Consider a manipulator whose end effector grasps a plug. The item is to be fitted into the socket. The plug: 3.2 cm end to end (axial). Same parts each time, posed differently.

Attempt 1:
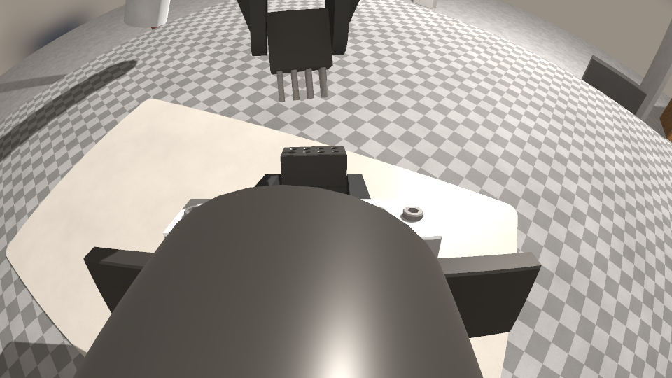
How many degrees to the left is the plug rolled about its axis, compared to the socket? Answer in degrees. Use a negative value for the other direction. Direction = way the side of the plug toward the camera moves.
-7
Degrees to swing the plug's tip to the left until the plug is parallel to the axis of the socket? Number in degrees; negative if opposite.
4
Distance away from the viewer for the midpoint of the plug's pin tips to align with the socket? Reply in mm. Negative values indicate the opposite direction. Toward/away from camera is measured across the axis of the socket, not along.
-2.3
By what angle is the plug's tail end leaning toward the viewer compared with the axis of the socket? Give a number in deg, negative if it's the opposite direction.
-5
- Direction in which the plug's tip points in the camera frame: [0.08, 0.95, 0.29]

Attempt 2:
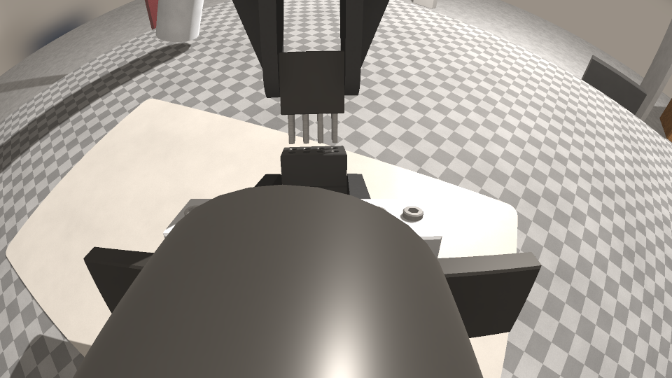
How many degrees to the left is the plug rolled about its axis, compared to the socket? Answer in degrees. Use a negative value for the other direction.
0
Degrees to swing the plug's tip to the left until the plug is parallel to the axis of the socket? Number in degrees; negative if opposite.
0
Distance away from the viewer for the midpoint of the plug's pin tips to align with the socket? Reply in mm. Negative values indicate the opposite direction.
0.0
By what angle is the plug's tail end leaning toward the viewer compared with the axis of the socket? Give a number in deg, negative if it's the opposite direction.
0
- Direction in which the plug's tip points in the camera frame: [0.01, 0.93, 0.37]

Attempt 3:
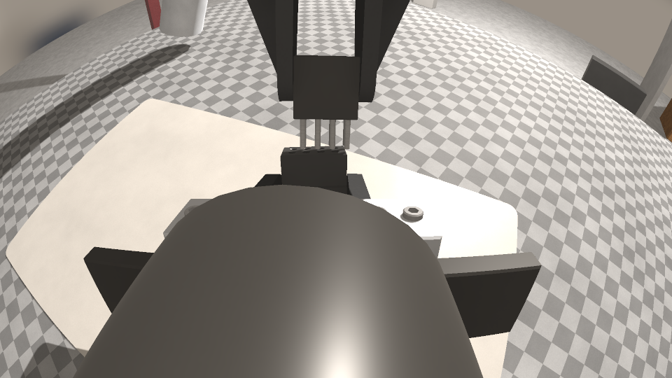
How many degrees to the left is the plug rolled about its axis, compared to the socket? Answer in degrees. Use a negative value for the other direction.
0
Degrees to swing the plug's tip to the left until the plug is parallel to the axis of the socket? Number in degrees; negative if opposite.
-2
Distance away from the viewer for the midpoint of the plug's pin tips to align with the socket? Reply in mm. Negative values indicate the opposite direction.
1.7
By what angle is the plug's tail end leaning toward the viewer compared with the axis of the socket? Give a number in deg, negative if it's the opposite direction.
0
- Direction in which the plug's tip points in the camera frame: [-0.03, 0.93, 0.37]

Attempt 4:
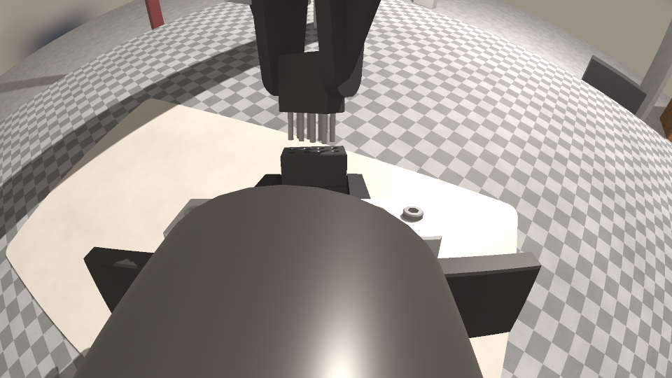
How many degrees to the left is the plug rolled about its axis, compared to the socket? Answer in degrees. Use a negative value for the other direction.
36
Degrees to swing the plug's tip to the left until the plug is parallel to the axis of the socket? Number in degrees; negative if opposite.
-1
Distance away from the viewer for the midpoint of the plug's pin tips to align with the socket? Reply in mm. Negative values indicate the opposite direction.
-2.4
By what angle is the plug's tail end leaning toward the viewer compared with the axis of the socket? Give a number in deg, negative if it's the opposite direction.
-3
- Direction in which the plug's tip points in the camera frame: [-0.02, 0.95, 0.32]

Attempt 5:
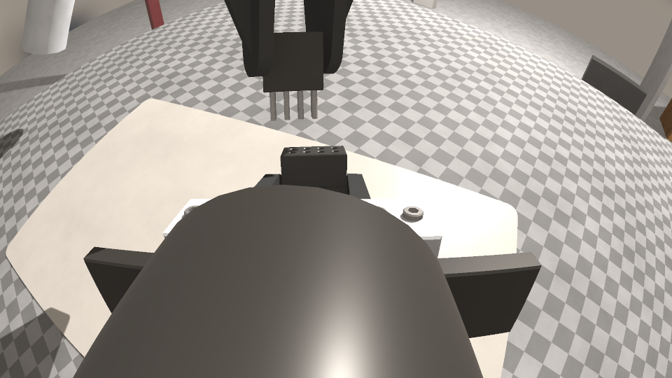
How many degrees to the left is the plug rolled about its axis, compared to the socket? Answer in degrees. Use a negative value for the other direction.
-5
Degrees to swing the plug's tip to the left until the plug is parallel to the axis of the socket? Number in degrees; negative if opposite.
0
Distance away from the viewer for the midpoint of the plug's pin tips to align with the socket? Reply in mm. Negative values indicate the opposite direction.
-7.0
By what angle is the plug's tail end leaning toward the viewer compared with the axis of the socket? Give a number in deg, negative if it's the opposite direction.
0
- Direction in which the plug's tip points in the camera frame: [0.01, 0.93, 0.37]
